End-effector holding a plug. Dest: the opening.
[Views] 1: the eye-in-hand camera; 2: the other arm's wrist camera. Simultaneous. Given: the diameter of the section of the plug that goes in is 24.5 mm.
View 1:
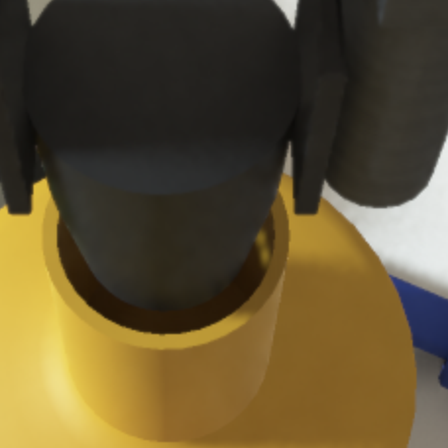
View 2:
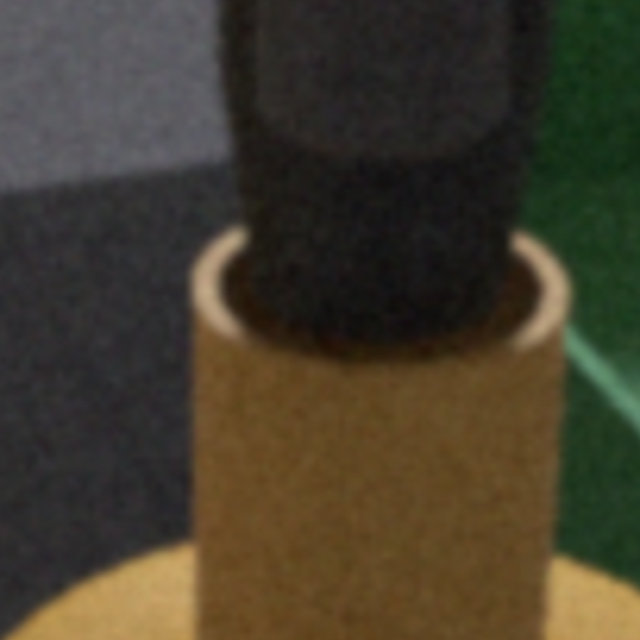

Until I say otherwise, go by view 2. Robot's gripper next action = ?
It's lined up and straight, so push it straight in.
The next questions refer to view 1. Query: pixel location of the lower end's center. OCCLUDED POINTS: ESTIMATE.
(165, 232)
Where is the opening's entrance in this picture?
(165, 231)
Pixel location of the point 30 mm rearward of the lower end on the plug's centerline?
(162, 99)
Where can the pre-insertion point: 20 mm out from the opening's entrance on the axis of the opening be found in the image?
(164, 148)
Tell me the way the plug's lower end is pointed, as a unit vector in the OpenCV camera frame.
[0.00, 0.49, 0.87]
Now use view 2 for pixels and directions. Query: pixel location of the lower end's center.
(377, 282)
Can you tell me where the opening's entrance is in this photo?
(379, 284)
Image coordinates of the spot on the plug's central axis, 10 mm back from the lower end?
(380, 164)
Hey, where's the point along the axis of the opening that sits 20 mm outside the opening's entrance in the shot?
(386, 44)
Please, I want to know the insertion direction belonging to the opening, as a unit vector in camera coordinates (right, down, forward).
[0.01, 0.88, 0.47]
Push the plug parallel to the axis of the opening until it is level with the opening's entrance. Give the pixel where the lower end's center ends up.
(377, 284)
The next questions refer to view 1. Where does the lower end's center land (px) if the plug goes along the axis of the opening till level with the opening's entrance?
(165, 232)
